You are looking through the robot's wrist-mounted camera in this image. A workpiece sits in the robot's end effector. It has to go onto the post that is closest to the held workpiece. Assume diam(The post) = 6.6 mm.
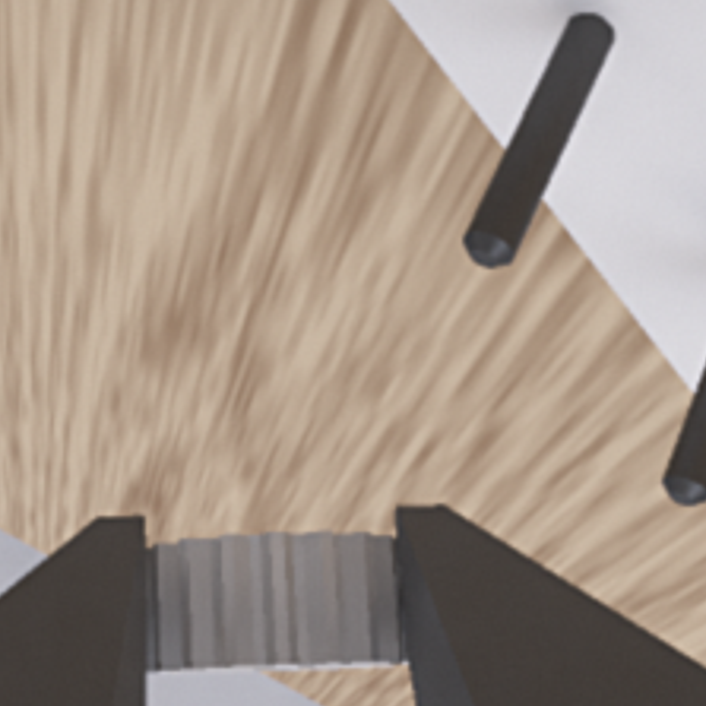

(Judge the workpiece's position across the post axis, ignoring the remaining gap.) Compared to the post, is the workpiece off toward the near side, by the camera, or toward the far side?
Toward the near side, 16.0 mm.
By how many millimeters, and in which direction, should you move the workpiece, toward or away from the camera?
16.0 mm away from the camera
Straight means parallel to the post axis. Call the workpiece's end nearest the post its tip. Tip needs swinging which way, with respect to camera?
Away from the camera.
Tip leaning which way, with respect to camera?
Toward the camera.
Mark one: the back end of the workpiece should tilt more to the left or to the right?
left
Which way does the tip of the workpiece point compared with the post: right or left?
Left
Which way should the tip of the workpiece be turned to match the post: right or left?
Right
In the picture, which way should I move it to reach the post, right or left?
right
